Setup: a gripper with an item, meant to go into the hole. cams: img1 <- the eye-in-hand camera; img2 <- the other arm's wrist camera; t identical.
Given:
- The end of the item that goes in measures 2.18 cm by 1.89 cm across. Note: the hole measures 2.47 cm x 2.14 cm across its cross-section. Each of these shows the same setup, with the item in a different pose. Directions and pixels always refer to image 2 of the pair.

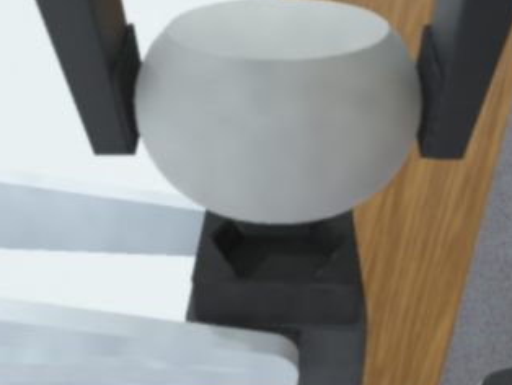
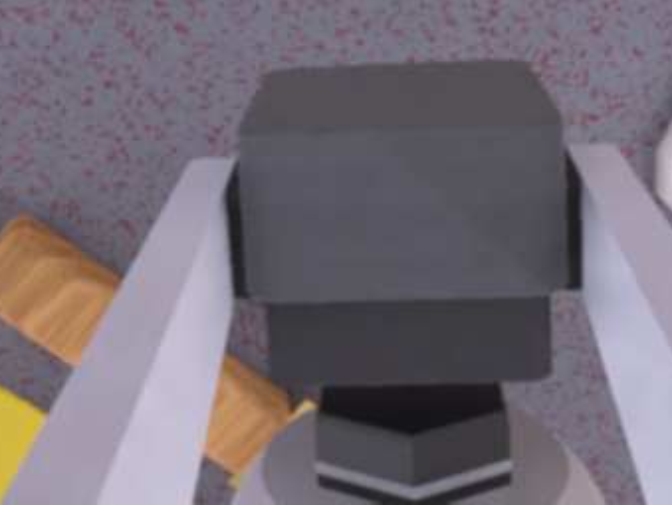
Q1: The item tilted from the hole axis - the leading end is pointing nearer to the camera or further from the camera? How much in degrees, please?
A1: 0°
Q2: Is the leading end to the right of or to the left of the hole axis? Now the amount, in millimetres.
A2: 0.0 mm
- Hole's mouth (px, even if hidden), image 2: x=407, y=325
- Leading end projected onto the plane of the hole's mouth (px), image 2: x=407, y=325
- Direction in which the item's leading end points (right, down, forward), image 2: [-0.06, -0.99, -0.15]

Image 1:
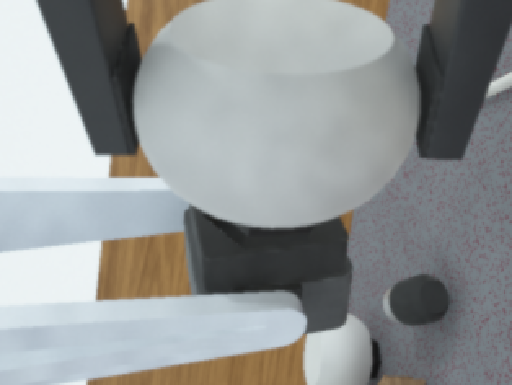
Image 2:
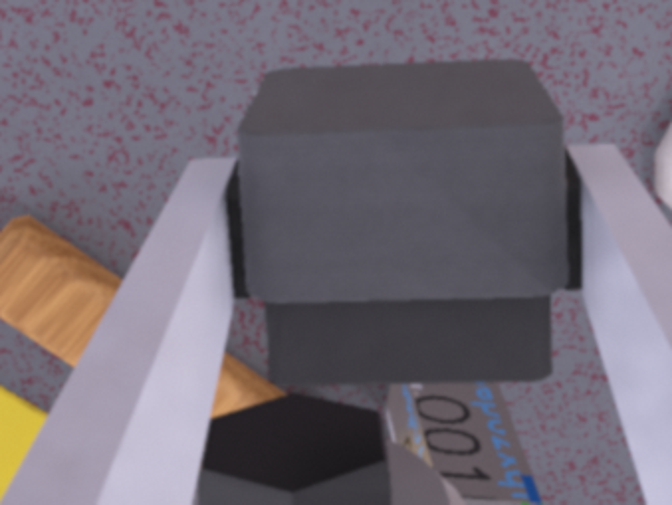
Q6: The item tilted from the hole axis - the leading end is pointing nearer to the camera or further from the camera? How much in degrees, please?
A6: Nearer, 2°
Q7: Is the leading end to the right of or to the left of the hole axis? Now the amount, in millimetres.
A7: Left, 12.1 mm
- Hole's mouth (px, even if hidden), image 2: x=407, y=325
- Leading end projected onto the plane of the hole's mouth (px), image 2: x=286, y=333
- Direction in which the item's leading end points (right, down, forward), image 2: [-0.06, -0.98, -0.19]

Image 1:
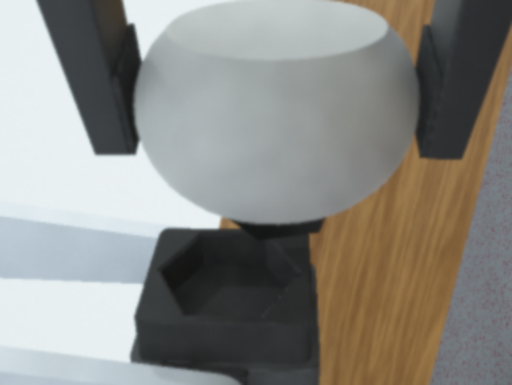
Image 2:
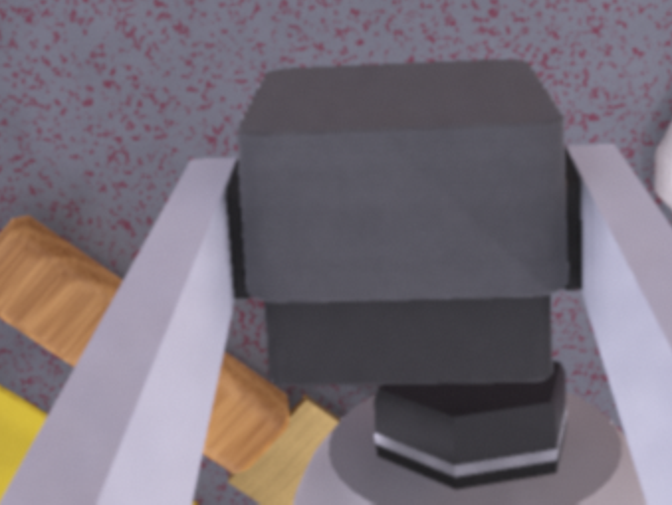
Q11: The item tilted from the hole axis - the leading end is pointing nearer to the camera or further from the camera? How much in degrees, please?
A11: 0°
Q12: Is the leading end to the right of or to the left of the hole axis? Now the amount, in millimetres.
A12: Right, 6.4 mm
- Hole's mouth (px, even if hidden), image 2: x=407, y=325
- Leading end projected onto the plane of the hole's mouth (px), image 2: x=467, y=293
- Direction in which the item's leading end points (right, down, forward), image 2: [-0.06, -0.99, -0.15]
